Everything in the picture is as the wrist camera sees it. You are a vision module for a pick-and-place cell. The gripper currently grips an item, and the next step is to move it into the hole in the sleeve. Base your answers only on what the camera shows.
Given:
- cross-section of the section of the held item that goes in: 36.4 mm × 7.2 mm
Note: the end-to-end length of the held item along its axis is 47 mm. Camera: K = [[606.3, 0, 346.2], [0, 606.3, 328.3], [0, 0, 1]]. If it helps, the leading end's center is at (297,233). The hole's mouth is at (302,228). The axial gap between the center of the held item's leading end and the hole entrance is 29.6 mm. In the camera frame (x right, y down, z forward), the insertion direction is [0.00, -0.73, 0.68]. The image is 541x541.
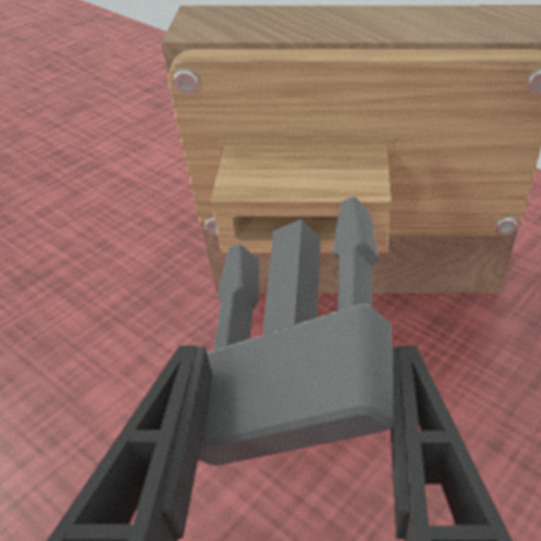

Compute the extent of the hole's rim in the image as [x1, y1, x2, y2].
[231, 216, 371, 240]
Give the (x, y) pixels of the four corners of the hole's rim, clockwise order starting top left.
(231,216), (371,216), (371,240), (235,240)
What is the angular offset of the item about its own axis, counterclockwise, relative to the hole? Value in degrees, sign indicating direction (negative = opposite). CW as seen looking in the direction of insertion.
31
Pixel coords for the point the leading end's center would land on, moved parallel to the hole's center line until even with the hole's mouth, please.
(304,157)
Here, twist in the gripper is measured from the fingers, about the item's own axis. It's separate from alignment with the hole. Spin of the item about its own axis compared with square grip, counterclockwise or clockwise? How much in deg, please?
31 degrees counterclockwise
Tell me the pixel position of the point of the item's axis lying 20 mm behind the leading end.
(291,312)
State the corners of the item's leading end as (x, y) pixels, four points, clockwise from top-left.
(227,248), (355,195), (372,217), (247,265)
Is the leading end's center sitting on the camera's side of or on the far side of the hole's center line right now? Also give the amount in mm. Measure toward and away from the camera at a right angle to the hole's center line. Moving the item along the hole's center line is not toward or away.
22 mm to the camera's side
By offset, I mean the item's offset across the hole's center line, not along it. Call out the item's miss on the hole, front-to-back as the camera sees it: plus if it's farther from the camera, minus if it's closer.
-22 mm
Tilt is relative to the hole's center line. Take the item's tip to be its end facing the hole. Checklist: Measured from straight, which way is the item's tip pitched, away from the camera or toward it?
The tip is pitched 11° toward the camera.
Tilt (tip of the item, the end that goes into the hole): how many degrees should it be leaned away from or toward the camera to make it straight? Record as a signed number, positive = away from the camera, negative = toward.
11°
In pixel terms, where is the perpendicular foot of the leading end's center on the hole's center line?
(296,305)
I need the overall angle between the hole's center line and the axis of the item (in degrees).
11
